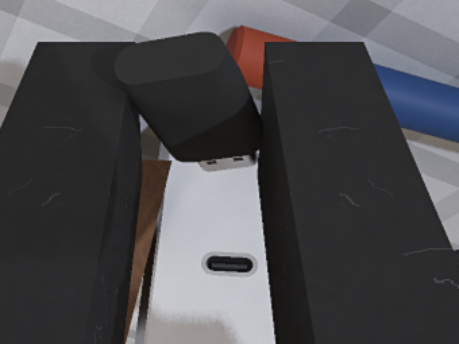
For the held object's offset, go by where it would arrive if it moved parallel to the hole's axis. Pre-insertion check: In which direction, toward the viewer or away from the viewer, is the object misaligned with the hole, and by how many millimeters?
Toward the viewer, 5.3 mm
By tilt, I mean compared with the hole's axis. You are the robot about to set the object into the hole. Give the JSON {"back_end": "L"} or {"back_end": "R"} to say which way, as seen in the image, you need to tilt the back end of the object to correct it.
{"back_end": "R"}
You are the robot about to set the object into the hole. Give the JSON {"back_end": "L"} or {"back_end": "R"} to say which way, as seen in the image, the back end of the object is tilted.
{"back_end": "L"}
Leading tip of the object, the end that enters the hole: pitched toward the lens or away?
Away
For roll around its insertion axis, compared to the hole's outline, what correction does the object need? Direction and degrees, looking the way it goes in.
Clockwise 4°
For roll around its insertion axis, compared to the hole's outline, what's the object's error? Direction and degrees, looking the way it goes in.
Counterclockwise 4°
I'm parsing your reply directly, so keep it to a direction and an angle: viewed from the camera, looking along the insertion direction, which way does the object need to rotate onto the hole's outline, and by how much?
clockwise 4°
